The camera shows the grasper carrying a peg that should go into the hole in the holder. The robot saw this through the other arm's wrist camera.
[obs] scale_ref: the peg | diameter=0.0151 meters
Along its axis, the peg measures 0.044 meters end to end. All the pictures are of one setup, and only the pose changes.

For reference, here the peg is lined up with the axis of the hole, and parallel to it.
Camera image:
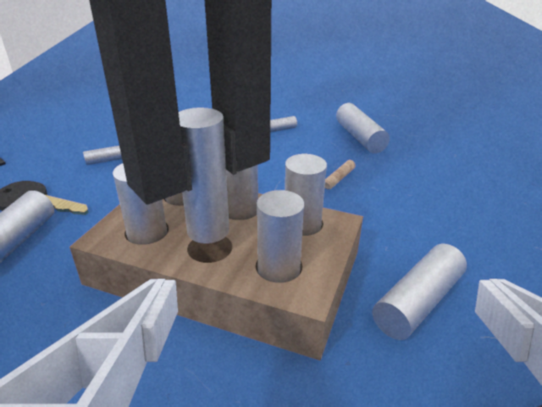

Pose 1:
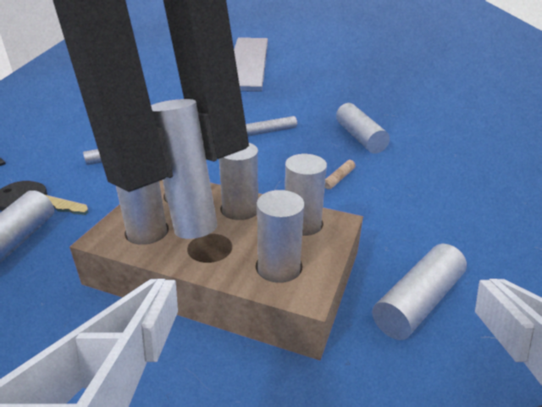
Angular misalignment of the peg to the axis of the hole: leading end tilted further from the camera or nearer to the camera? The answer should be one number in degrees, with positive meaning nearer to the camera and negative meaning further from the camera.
+11
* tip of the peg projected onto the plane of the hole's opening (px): (198, 252)
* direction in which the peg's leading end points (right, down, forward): [0.10, 0.90, 0.43]
